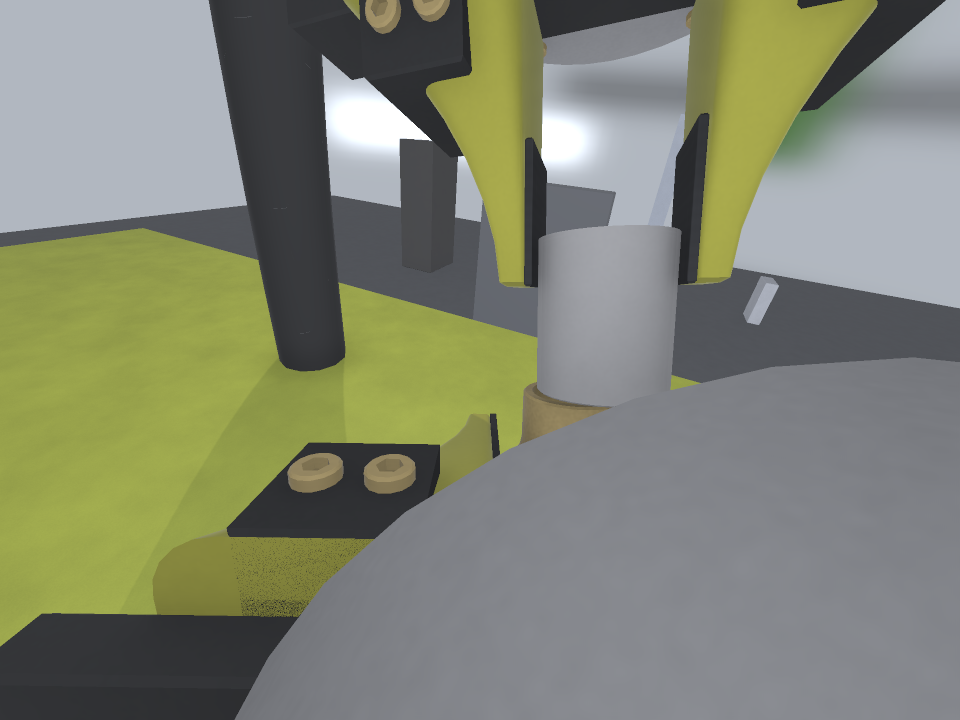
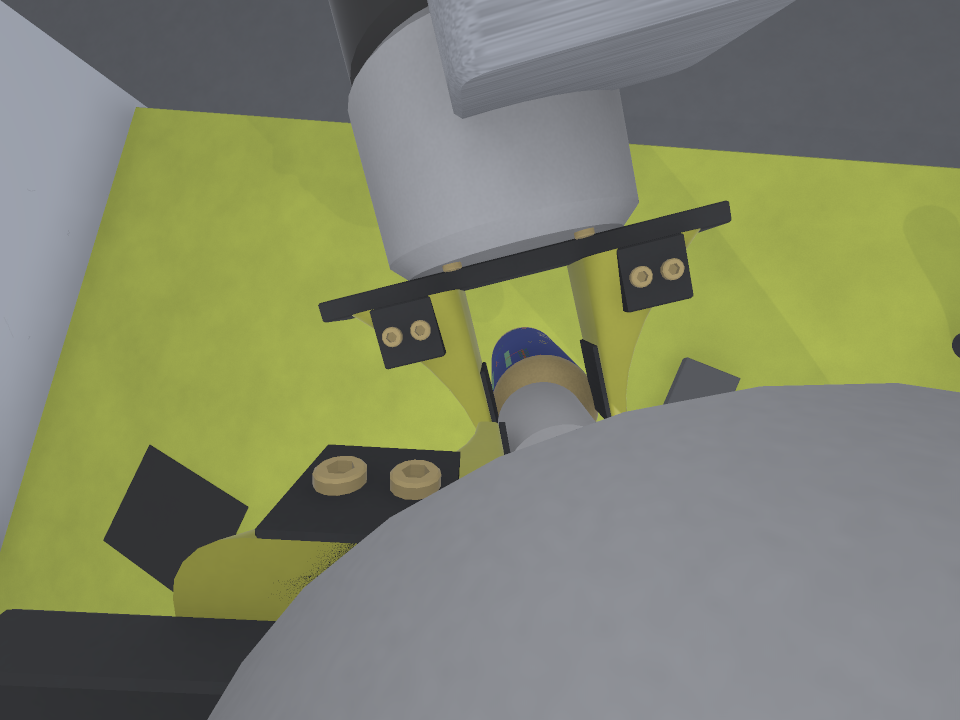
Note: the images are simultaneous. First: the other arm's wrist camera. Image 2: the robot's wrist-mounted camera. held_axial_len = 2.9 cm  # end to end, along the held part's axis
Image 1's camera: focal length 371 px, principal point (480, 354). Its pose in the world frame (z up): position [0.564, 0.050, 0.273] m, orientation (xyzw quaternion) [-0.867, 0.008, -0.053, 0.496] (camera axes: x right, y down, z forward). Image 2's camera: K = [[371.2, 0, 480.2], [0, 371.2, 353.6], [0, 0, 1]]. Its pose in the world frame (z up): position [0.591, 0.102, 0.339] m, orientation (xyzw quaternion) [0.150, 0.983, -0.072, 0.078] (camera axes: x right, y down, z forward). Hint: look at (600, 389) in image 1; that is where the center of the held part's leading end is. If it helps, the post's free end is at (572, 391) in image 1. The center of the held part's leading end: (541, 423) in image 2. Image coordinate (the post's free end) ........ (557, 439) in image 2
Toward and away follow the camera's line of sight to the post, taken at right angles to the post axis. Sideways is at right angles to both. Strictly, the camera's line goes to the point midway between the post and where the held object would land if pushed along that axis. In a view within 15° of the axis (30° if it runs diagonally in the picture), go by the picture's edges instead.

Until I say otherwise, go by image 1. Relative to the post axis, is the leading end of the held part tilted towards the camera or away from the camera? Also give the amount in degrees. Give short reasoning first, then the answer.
If it were straight, the held part would be seen about 75° from end-on
It's seen about 76° from end-on
Its rear end leans 76 - 75 = 1° away from the camera, so its leading end points towards the camera
Final answer: 1 degree towards
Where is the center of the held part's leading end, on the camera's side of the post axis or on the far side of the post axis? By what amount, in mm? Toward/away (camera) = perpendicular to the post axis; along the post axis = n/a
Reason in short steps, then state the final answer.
Image 1: leading end at (600, 389), post at (572, 391)
Image 2: leading end at (541, 423), post at (557, 439)
Let g be the gap along the axis, d the offset away from image 1's camera, and s the offset to the right in image 1
s ≈ 5.4 mm
In image 1 it looks 0.9 mm out along the axis: 0.96 g + 0.27 d - 0.01 s = 0.9
In image 2 it looks -5.5 mm out along the axis: 0.44 g + 0.81 d - 0.39 s = -5.5
Solving: g = 2.6 mm, d = -5.6 mm
Final answer: 5.6 mm to the camera's side
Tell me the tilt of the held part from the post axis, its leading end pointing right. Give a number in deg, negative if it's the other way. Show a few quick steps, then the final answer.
Leading end at (600, 389)
20 mm back along its center line: (604, 286)
If it were straight, that would be at (608, 286)
The difference has a component of 4.0 px left
At about 5.61 px/mm, that's 4.0 / 5.61 = 0.7 mm
Its rear end leans asin(0.7 / 20) = 2° that way, so its leading end points right
Final answer: 2
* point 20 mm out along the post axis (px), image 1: (578, 298)
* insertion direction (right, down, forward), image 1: [-0.02, 0.98, 0.19]
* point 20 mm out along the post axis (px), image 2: (571, 474)
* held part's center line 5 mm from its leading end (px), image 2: (544, 431)
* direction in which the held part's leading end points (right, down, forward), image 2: [0.00, -0.22, 0.98]
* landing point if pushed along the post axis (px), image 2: (540, 420)
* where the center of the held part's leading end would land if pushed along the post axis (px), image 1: (599, 402)
